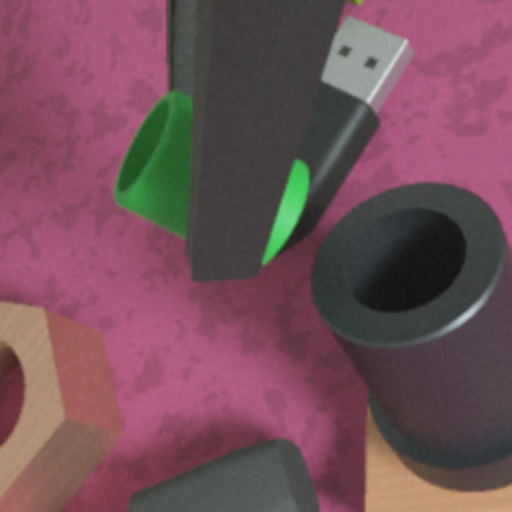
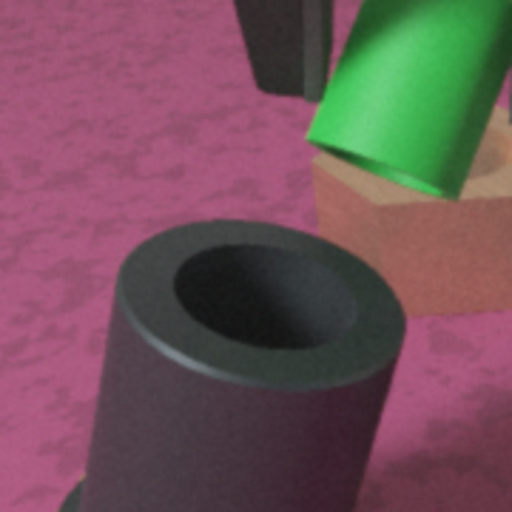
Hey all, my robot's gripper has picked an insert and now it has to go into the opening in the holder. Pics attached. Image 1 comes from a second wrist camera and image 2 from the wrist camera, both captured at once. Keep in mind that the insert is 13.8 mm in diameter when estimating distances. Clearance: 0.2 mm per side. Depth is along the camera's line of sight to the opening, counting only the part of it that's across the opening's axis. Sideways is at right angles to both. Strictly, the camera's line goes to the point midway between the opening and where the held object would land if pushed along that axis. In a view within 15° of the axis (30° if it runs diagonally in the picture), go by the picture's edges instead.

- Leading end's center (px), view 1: (272, 215)
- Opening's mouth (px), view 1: (403, 258)
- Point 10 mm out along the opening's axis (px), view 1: (374, 203)
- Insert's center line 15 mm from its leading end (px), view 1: (158, 154)
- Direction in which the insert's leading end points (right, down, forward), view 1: [0.82, 0.41, 0.39]
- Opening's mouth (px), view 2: (266, 294)
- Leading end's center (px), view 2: (382, 171)
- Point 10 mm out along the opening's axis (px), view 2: (292, 183)
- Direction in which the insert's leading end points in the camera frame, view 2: [-0.36, 0.93, -0.08]
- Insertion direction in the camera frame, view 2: [-0.27, 0.84, 0.47]
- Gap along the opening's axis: 7 mm
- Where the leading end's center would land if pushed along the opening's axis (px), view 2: (365, 235)
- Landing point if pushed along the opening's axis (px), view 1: (294, 248)
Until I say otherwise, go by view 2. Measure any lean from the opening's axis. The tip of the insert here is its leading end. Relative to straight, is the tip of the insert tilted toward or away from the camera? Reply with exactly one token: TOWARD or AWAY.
TOWARD
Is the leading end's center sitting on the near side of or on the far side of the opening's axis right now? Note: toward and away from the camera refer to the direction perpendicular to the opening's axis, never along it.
Far side
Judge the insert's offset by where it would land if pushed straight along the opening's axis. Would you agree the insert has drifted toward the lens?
No
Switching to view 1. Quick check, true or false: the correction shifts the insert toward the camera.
True
